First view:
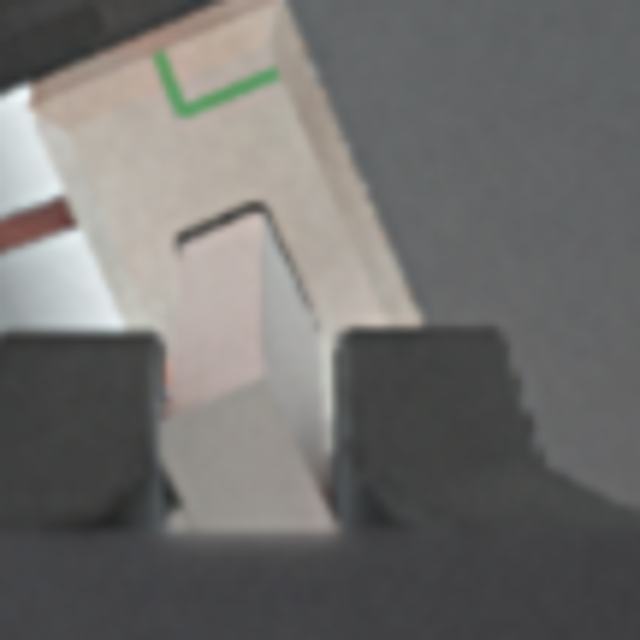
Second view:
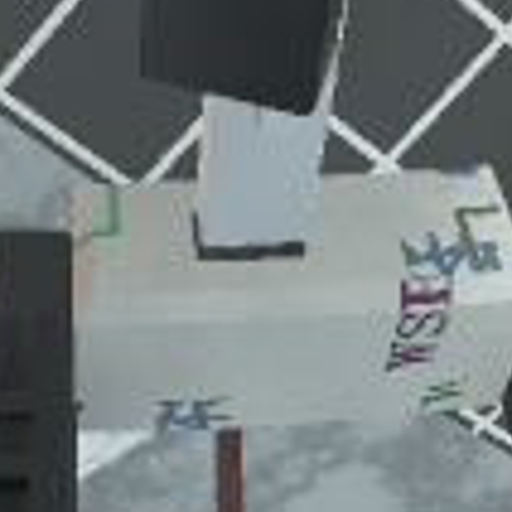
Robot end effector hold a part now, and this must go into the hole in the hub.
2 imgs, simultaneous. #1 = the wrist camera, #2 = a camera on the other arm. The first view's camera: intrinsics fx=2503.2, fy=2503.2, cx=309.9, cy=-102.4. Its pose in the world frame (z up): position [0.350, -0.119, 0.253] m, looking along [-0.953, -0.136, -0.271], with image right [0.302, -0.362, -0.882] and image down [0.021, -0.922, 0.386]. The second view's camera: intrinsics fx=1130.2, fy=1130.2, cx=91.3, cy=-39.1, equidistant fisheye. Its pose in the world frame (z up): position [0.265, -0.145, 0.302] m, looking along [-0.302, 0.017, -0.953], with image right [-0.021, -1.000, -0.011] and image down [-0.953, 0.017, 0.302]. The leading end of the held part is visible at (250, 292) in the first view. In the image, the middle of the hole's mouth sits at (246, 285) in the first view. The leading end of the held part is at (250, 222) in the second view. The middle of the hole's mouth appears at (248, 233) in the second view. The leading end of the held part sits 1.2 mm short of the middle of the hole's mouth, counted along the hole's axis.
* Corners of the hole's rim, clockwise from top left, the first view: (169, 235), (263, 195), (323, 334), (230, 373)
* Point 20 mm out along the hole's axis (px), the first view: (266, 408)
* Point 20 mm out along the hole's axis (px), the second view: (272, 22)
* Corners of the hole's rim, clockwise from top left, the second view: (190, 210), (297, 206), (308, 257), (196, 262)
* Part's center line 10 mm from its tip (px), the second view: (262, 128)
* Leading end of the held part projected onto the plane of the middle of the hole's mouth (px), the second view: (249, 232)
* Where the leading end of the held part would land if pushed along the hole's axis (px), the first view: (249, 286)

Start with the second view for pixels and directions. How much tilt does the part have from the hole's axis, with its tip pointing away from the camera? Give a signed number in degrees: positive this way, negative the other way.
3

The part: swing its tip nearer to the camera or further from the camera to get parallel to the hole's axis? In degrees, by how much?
Nearer, 3°

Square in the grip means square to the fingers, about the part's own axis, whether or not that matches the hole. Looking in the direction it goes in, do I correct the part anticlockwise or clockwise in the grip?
clockwise

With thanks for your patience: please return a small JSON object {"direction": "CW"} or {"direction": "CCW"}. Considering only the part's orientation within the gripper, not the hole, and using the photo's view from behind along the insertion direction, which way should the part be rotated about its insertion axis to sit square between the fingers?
{"direction": "CW"}

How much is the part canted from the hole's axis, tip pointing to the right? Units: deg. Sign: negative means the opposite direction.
0

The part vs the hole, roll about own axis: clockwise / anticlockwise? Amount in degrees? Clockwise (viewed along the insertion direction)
Anticlockwise, 1°

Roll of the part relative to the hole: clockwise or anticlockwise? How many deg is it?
Anticlockwise, 1°

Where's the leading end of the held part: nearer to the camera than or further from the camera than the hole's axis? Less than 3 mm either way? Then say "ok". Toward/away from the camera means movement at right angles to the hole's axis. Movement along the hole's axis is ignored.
ok

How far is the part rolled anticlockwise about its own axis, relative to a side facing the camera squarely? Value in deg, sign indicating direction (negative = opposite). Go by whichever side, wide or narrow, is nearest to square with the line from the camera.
14
